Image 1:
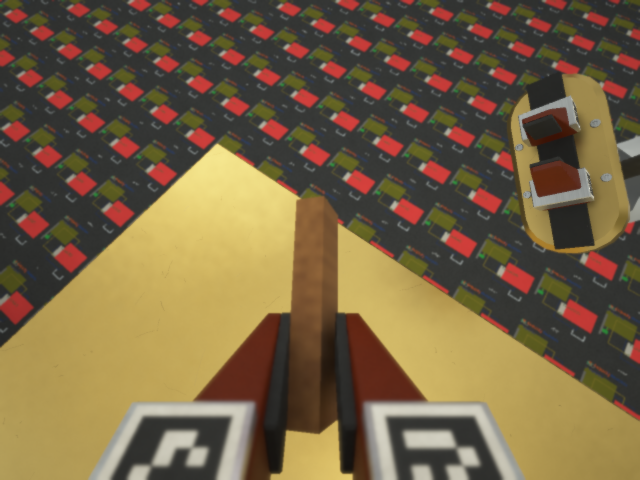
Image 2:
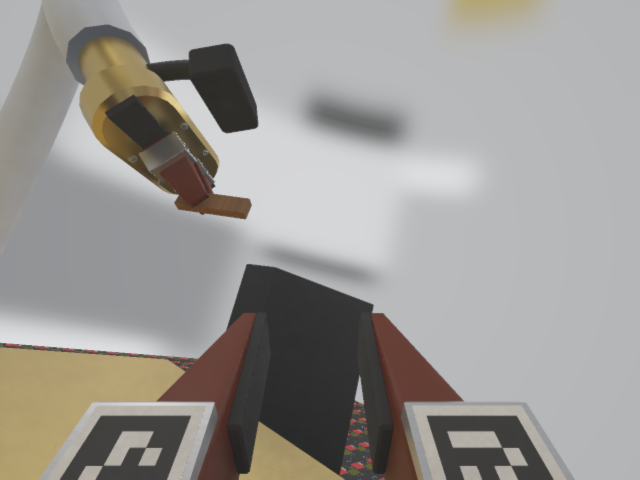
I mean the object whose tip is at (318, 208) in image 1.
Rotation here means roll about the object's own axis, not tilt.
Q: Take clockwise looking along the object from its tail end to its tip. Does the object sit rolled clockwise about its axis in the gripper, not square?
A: No

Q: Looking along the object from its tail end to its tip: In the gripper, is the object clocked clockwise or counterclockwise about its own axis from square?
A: Counterclockwise

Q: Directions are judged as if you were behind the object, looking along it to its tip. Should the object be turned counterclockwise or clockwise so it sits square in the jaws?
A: Clockwise

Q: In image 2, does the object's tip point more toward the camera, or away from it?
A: Toward

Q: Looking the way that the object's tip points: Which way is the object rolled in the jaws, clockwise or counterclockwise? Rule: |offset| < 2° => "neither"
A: Counterclockwise
